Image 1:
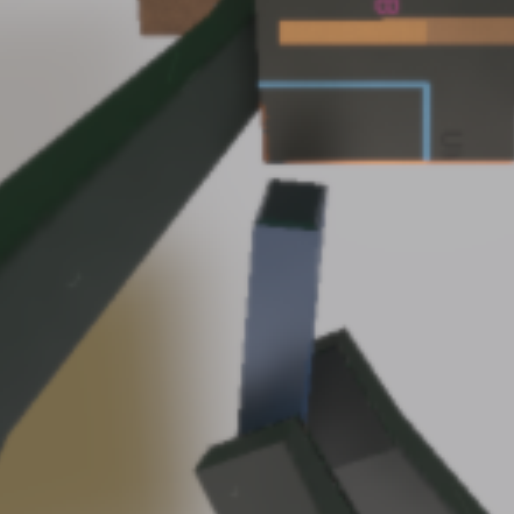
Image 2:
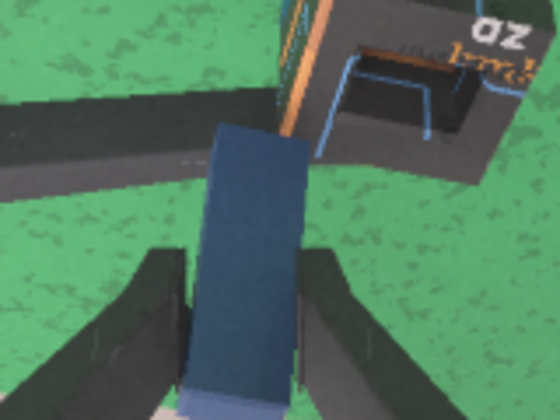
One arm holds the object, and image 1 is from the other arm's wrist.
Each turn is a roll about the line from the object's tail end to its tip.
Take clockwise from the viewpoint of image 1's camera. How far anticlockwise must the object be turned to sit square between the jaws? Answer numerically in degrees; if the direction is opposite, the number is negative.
-13
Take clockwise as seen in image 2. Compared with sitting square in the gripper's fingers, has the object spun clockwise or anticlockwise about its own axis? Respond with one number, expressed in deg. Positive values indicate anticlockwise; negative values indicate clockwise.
-13
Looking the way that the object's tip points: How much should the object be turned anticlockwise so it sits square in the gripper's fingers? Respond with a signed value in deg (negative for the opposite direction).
+13
